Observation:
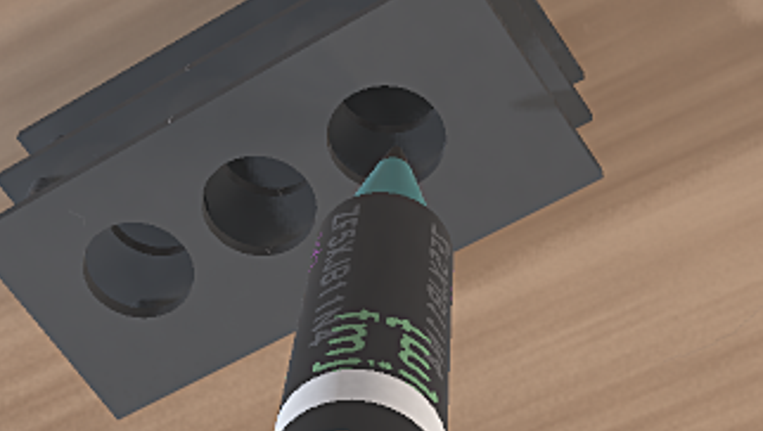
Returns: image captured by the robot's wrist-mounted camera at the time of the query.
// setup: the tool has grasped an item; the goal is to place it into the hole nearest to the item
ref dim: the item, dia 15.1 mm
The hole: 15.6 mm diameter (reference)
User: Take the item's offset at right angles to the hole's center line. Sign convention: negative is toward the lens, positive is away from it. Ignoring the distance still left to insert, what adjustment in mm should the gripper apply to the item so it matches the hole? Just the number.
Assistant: 3.2
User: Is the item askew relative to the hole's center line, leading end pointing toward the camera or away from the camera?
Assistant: Away
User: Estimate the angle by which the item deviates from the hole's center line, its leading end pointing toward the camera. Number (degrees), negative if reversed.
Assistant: -5
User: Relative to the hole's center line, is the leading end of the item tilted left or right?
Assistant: Right
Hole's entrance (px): (386, 138)
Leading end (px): (396, 151)
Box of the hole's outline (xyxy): [326, 86, 446, 190]
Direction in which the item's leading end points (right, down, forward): [0.12, -0.30, 0.95]
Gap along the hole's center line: 8.7 mm
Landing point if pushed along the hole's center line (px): (397, 117)
